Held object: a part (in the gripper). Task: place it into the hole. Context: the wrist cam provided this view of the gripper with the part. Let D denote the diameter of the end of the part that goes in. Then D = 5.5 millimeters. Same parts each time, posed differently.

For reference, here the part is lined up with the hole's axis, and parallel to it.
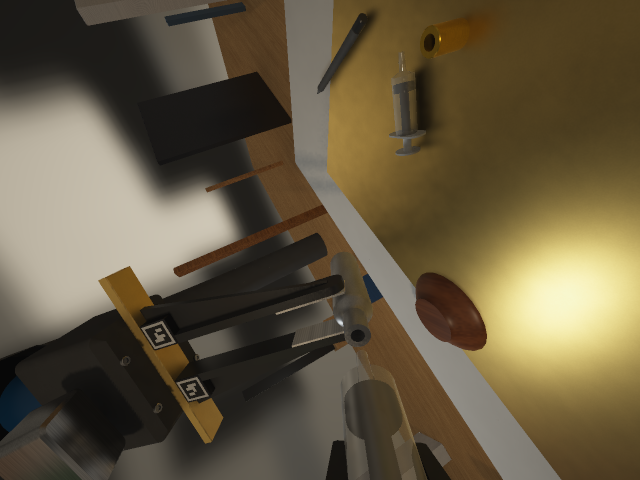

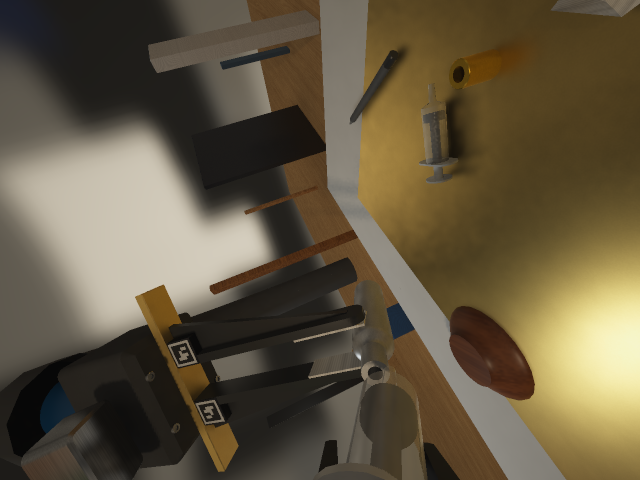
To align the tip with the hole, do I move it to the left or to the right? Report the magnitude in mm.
5.8 mm left

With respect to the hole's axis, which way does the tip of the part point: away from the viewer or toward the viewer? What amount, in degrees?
7° away
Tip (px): [390, 371]
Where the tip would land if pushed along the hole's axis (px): [389, 365]
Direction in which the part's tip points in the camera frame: [0.28, -0.06, 0.96]

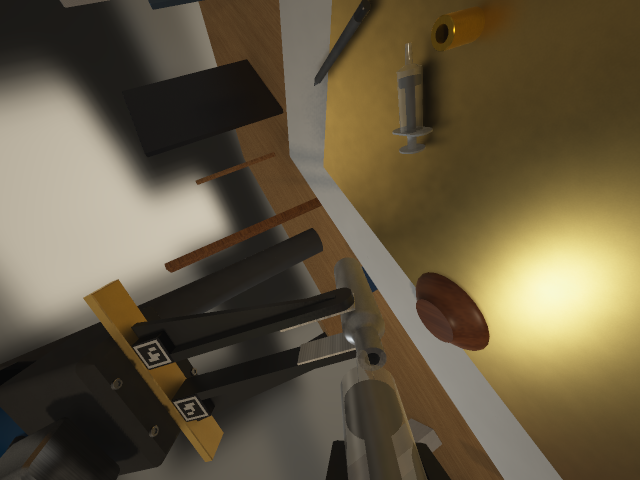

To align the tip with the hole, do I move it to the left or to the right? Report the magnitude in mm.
3.7 mm right

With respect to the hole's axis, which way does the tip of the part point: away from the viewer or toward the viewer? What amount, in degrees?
2° away
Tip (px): [361, 354]
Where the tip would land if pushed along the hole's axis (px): [360, 351]
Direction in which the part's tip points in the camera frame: [0.02, -0.26, 0.97]

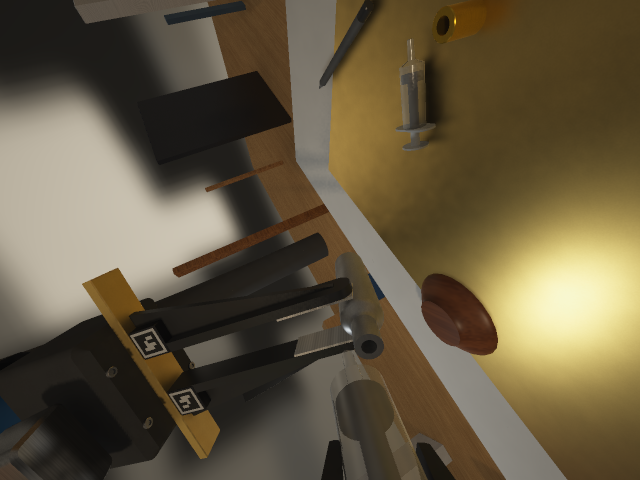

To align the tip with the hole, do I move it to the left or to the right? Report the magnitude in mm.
8.8 mm right

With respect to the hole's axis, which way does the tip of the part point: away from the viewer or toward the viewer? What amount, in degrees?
2° toward
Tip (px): [347, 354]
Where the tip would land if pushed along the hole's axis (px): [347, 353]
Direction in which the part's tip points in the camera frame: [-0.10, -0.26, 0.96]

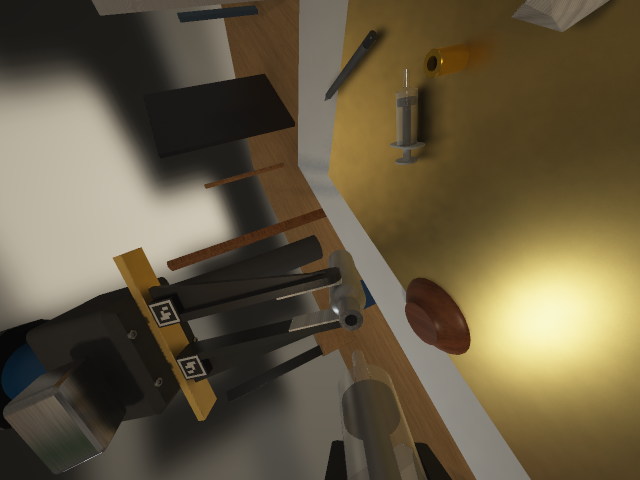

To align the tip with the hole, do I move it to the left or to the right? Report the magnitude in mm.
0.0 mm

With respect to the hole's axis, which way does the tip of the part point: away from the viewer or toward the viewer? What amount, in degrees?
2° toward
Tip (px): [357, 354]
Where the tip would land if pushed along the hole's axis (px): [351, 320]
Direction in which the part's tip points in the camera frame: [-0.01, -0.26, 0.97]

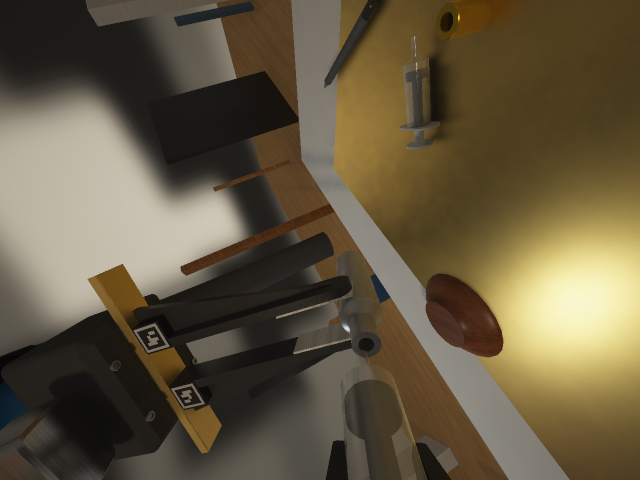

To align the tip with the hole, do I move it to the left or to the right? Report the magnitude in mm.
2.5 mm right
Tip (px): [361, 354]
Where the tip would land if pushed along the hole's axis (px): [361, 354]
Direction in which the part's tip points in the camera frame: [0.02, -0.26, 0.97]

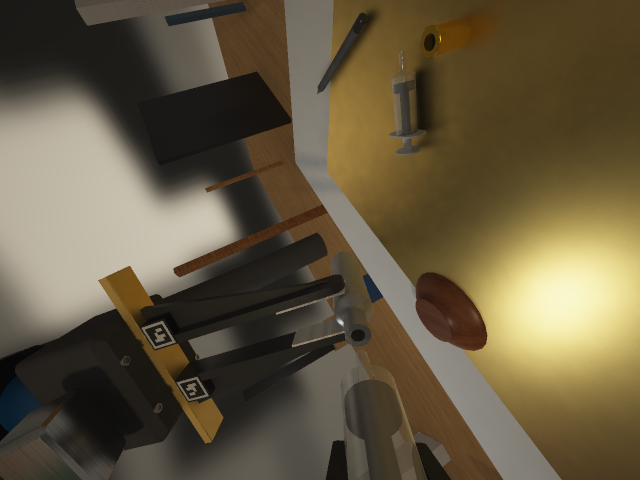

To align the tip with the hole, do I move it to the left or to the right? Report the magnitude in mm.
0.2 mm right

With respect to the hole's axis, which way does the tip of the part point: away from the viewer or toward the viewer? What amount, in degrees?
0°
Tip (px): [361, 354]
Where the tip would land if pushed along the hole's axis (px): [357, 335]
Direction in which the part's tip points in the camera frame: [0.02, -0.26, 0.97]

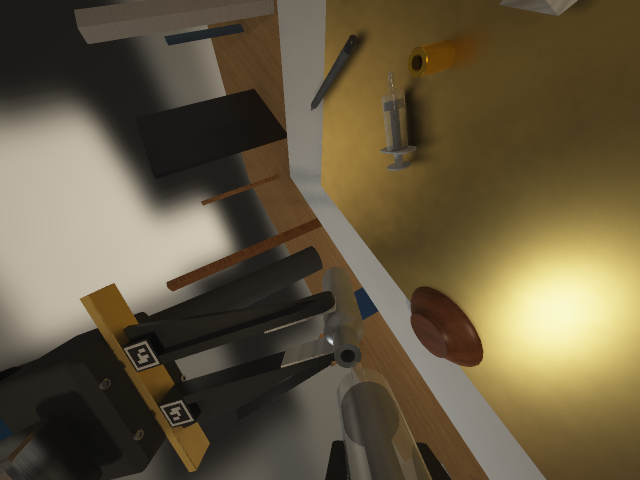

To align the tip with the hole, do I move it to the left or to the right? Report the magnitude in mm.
2.4 mm left

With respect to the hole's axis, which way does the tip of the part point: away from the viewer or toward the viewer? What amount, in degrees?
6° away
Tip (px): [355, 366]
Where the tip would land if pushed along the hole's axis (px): [353, 356]
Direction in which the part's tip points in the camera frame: [-0.03, -0.09, 1.00]
